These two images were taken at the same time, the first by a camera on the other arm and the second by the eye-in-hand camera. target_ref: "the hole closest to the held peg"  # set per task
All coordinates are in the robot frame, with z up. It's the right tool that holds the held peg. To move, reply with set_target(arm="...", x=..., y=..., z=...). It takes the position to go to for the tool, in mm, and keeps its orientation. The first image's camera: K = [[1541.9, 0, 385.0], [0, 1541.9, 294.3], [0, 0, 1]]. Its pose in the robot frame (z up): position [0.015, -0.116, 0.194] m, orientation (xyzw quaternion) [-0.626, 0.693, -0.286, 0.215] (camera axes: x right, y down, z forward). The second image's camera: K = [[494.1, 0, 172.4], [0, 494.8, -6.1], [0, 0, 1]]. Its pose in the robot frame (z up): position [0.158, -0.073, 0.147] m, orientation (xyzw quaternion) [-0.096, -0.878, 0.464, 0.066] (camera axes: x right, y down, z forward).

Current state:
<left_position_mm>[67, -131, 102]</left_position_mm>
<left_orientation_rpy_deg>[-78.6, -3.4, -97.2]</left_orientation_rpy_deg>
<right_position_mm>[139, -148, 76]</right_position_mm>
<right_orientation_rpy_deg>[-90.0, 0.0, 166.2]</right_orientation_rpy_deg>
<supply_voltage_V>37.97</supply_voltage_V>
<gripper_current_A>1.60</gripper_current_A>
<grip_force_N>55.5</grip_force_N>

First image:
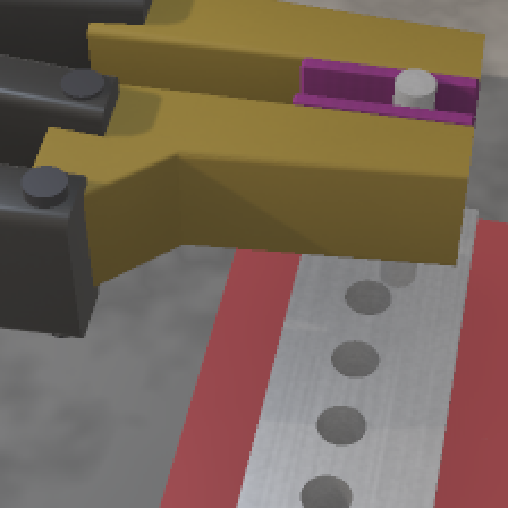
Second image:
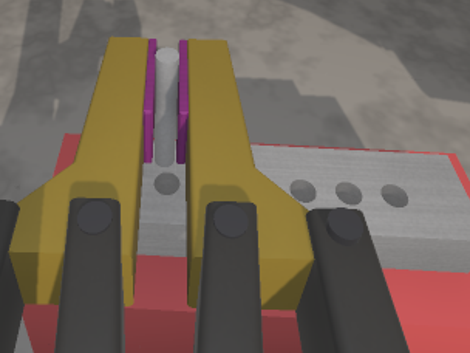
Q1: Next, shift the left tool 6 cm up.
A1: set_target(arm="left", x=67, y=-131, z=162)

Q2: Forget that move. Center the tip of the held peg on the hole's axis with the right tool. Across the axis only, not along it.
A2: set_target(arm="right", x=139, y=-145, z=76)
